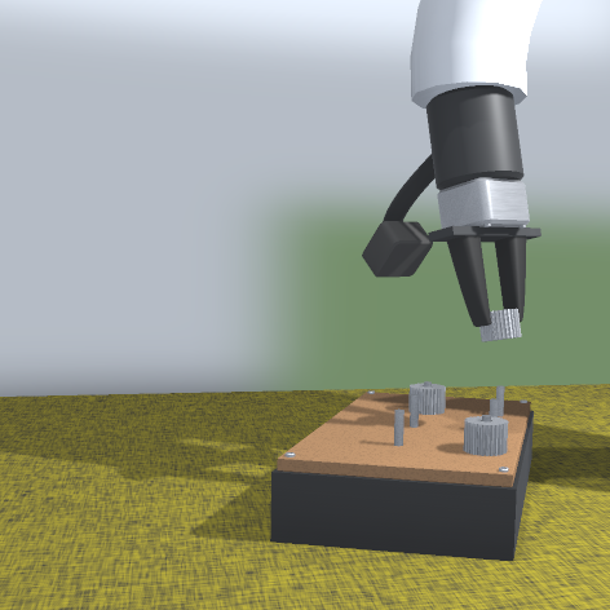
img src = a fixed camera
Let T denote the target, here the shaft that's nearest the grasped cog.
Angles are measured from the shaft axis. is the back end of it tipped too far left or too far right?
left
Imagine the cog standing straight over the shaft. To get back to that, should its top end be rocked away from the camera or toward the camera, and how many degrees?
Toward the camera, 7.7 degrees.
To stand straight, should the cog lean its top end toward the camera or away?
toward
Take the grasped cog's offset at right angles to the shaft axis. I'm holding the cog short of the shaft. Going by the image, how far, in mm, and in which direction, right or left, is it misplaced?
3.2 mm, right
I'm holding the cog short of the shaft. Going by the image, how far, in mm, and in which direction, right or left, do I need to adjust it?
3.2 mm, left
